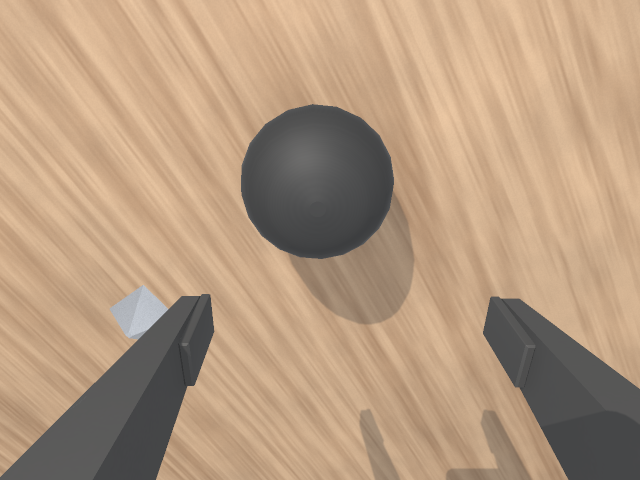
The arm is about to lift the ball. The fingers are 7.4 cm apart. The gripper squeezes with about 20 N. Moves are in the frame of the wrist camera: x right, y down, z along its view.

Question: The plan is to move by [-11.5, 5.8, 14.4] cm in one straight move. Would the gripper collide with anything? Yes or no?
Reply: No

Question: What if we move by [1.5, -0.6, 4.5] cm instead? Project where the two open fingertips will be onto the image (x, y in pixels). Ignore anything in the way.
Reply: [282, 276] and [478, 278]

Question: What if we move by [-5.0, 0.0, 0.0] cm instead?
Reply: [26, 312] and [301, 314]
